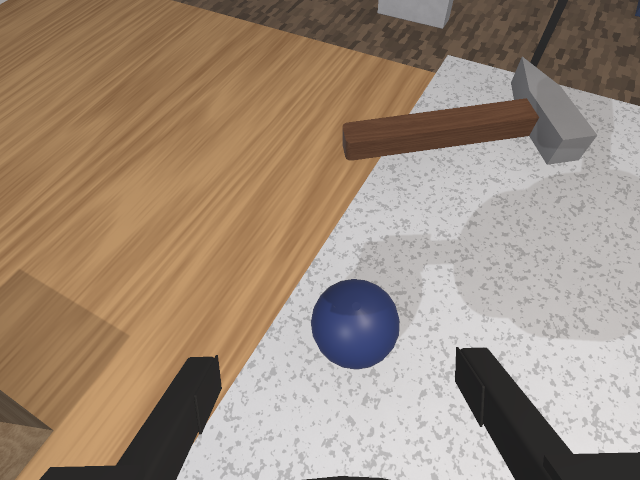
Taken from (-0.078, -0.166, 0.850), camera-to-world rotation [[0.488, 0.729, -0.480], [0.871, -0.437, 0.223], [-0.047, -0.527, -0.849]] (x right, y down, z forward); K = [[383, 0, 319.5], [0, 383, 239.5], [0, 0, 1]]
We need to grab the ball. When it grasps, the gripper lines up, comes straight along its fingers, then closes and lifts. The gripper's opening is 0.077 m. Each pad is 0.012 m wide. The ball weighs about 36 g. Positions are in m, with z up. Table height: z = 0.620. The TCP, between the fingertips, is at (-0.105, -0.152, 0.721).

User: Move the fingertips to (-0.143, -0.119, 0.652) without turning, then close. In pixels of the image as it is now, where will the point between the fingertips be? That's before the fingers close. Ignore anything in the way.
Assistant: (354, 306)

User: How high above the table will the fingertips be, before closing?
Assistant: 0.032 m

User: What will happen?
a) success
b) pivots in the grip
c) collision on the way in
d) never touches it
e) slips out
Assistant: a
